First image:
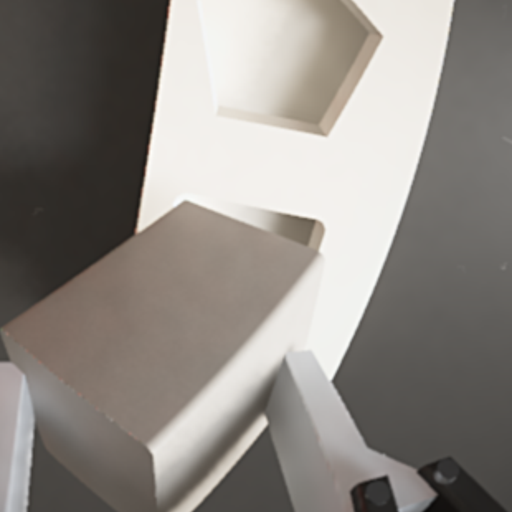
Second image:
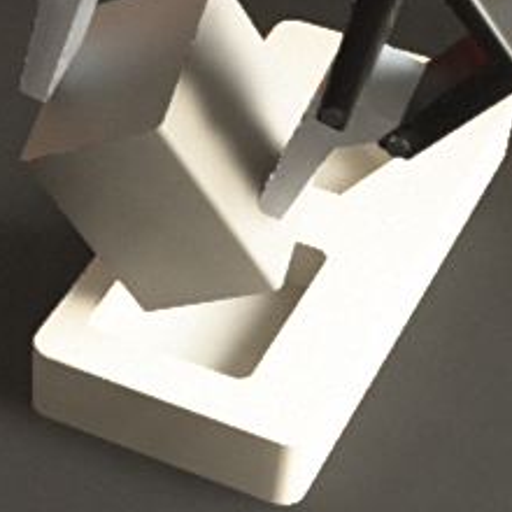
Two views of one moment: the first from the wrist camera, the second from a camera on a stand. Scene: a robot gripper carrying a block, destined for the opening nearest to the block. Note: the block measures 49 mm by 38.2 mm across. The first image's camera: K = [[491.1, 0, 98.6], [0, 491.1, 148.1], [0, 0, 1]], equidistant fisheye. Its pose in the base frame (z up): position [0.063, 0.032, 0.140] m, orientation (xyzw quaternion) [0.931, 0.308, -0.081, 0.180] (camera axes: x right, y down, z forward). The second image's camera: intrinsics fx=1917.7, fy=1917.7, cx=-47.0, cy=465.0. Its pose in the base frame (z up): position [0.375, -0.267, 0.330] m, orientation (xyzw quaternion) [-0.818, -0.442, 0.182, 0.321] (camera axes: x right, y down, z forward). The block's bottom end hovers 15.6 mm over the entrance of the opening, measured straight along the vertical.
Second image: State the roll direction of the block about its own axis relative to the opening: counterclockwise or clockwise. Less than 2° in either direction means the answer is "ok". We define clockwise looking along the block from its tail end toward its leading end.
counterclockwise
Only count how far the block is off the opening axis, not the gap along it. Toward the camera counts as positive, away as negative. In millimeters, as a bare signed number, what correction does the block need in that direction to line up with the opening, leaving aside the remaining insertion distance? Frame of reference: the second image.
6
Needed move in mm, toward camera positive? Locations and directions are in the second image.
6 mm
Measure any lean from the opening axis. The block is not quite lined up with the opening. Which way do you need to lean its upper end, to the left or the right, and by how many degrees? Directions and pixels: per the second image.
To the right, 33°
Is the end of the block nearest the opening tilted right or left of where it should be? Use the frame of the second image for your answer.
right
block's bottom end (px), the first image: (242, 301)
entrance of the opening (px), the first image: (231, 289)
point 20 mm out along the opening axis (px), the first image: (228, 332)
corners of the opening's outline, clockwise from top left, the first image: (176, 190), (329, 220), (274, 369), (144, 343)
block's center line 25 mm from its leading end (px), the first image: (180, 365)
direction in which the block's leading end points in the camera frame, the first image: [0.71, -0.39, 0.58]
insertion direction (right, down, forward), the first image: [0.26, -0.28, 0.92]
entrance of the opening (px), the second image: (210, 288)
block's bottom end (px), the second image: (234, 224)
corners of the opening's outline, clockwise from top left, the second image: (177, 201), (332, 252), (247, 383), (83, 324)
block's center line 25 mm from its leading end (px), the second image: (183, 153)
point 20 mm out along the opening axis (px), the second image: (217, 224)
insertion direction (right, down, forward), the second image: [0.01, 0.69, 0.73]
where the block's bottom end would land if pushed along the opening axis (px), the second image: (228, 273)
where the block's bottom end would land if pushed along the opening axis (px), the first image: (243, 270)
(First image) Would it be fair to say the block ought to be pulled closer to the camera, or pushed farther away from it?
pushed
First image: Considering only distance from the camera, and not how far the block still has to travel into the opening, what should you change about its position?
Move it farther from the camera
